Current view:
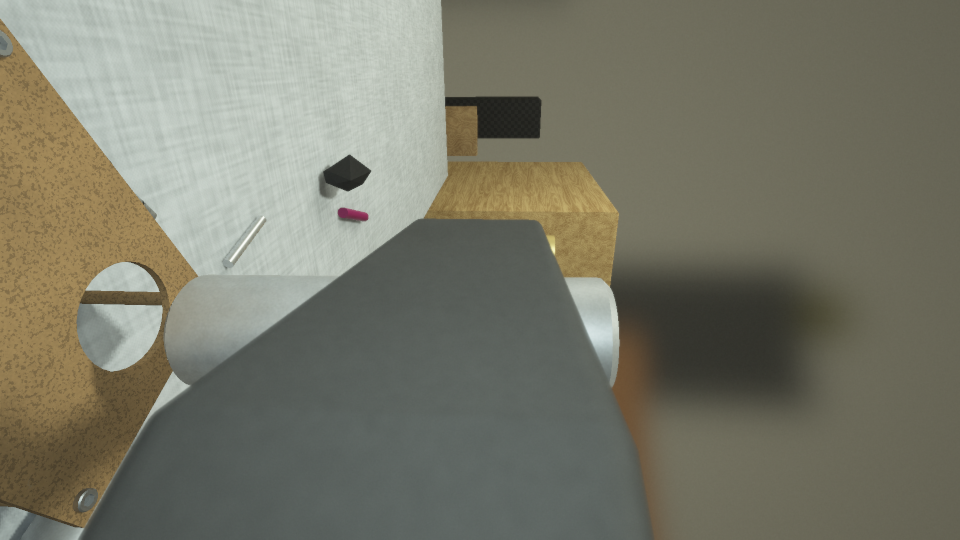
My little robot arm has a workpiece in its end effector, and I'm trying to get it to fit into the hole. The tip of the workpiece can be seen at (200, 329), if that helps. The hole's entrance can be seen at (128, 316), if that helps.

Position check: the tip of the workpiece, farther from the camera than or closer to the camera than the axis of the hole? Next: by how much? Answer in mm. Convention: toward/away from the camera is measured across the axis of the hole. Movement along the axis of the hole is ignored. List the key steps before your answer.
Leading end at (200, 329), hole at (128, 316)
Gap along the axis ≈ 24.2 mm
Pushed straight in, it lands at (120, 327)
Its miss has a component of 6.5 px closer to the camera
Scale that way ≈ 2.85 px/mm
Offset = 6.5 / 2.85 = 2.3 mm
Answer: Closer, 2.3 mm

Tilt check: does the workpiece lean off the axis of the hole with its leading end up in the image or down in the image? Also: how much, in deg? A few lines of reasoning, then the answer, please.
Leading end at (200, 329)
50 mm back along its center line: (370, 332)
If it were straight, that would be at (370, 334)
The difference has a component of 1.8 px up in the image
At about 3.6 px/mm, that's 1.8 / 3.6 = 0.5 mm
Its back end leans asin(0.5 / 50) = 1° that way, so its leading end points down in the image
Answer: Down, 1°
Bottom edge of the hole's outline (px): (121, 371)
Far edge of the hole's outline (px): (169, 317)
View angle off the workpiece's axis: 55°
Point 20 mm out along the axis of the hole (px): (193, 317)
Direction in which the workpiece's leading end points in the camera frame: [-1.00, -0.01, 0.06]
